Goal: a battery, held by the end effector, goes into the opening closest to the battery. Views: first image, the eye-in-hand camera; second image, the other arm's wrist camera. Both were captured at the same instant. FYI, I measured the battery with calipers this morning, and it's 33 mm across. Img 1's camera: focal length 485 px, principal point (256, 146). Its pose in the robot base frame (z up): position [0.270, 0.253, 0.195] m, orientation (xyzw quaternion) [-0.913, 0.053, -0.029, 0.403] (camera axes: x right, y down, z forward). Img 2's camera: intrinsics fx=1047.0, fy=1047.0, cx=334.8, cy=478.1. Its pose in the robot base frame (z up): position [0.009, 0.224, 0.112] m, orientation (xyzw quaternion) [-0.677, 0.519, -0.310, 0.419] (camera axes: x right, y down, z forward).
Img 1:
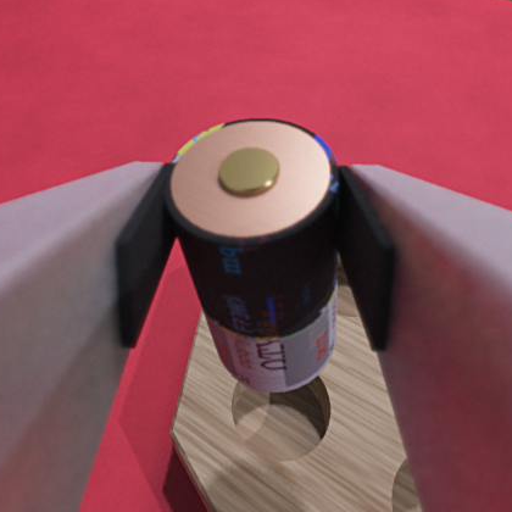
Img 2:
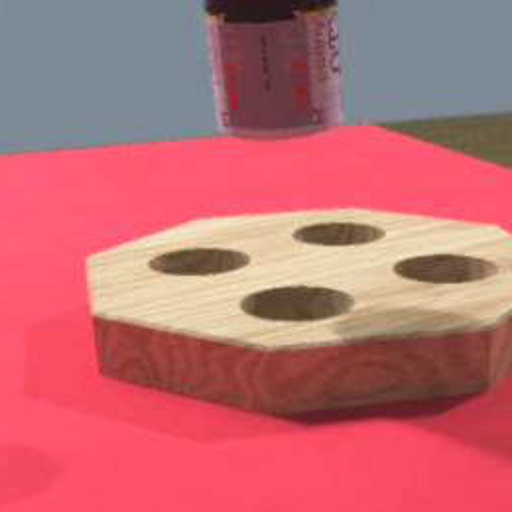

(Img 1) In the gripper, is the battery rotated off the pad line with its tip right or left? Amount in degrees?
7° right
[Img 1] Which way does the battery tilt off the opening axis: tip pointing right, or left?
right
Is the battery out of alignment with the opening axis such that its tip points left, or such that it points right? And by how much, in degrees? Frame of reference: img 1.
7° right
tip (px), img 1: (275, 329)
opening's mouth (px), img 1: (281, 404)
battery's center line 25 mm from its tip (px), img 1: (266, 278)
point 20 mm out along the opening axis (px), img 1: (283, 379)
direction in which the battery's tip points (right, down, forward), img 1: [0.10, 0.74, 0.67]
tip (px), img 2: (281, 123)
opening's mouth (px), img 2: (297, 302)
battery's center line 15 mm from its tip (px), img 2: (276, 64)
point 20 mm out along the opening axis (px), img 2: (294, 234)
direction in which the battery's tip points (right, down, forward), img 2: [0.06, 0.84, 0.55]
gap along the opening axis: 50.1 mm
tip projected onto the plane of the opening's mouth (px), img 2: (288, 306)
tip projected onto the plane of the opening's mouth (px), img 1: (269, 400)
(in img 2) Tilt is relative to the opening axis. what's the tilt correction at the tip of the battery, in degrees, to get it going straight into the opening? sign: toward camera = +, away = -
+6°
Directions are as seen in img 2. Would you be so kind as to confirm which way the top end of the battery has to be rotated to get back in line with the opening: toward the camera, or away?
Away
